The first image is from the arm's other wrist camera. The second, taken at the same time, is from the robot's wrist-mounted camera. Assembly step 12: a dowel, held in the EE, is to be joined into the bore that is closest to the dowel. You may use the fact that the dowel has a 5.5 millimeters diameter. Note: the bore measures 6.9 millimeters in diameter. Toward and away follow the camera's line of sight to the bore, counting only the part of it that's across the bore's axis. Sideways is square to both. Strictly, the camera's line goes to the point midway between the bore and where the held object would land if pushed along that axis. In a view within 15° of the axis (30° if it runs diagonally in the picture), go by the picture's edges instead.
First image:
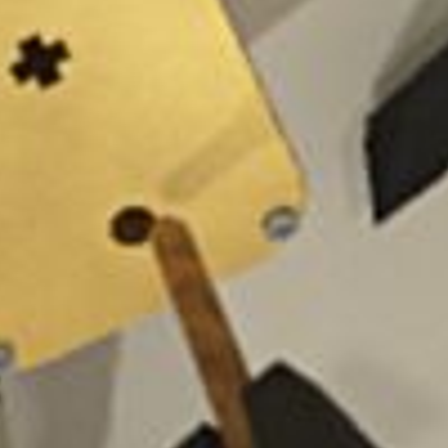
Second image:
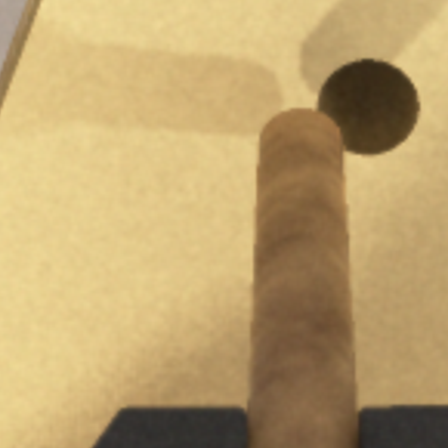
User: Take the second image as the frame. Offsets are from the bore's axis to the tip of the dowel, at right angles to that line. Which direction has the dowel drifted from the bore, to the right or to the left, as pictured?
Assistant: It has drifted to the left.
